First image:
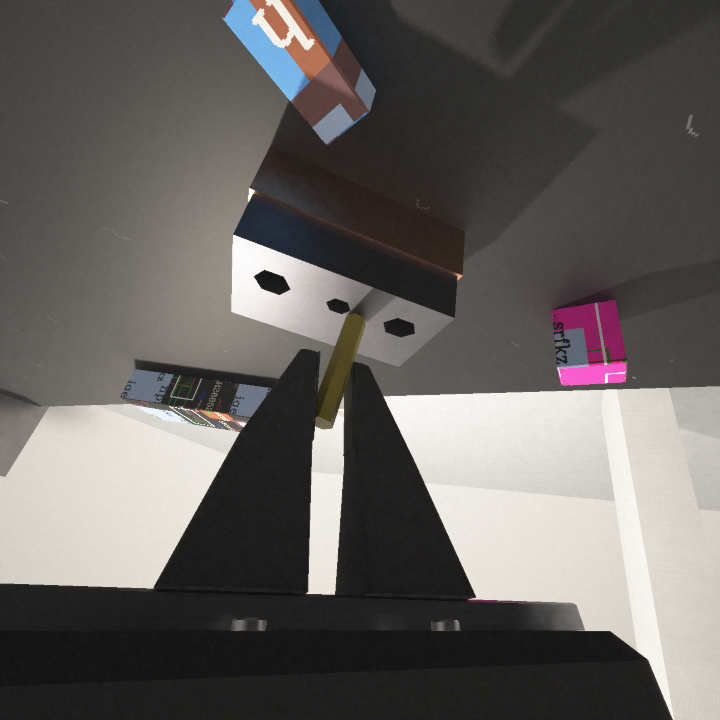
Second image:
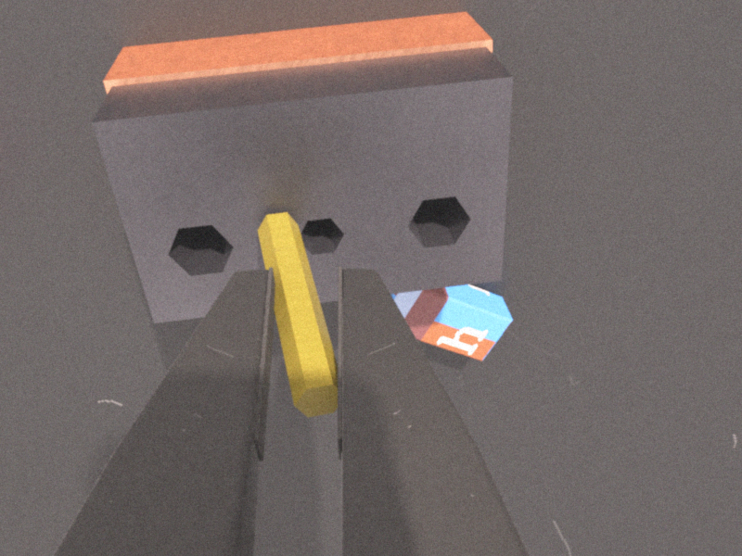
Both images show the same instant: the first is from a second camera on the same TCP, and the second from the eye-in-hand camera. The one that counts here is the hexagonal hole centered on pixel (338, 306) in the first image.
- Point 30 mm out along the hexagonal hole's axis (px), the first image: (317, 387)
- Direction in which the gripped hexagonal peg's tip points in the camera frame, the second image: [-0.23, -0.66, 0.72]

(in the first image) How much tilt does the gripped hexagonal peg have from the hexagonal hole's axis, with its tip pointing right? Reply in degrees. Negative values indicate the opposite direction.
5.2

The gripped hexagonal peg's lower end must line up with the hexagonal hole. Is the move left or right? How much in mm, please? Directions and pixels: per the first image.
Left, 7 mm

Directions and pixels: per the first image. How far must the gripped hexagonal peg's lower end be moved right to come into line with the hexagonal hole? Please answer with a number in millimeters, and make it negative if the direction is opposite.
-7
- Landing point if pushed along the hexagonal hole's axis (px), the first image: (356, 319)
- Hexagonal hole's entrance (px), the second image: (321, 236)

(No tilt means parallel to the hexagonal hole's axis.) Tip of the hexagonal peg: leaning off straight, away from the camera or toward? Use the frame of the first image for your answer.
Away

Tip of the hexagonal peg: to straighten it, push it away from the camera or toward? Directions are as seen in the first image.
Toward
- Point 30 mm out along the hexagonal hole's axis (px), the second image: (333, 337)
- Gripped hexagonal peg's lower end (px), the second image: (277, 227)
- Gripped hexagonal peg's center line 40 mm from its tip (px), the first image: (321, 421)
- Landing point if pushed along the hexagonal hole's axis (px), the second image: (277, 225)

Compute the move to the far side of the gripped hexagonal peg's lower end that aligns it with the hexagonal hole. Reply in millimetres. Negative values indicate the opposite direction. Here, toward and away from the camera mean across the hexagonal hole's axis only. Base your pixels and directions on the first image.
-5

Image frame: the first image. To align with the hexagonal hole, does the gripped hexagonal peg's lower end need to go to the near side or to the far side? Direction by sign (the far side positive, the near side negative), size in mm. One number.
-5
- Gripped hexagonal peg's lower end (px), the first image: (356, 321)
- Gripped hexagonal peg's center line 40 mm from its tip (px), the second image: (319, 397)

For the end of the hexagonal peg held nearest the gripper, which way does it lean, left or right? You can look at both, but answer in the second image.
right
